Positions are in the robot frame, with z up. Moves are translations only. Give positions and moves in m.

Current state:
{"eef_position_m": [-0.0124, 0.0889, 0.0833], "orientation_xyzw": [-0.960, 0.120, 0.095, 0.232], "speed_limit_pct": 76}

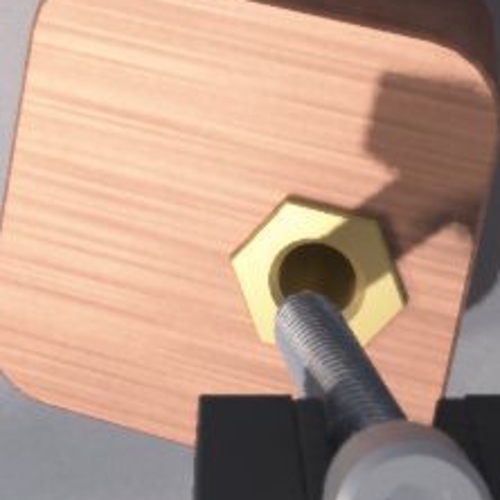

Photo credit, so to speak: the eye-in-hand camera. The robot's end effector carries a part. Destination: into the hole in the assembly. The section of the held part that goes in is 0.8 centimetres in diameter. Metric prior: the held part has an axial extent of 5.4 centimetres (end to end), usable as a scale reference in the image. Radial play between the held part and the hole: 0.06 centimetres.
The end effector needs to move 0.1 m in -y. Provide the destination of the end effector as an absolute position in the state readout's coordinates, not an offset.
[-0.0124, -0.0111, 0.0833]
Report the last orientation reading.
[-0.960, 0.120, 0.095, 0.232]
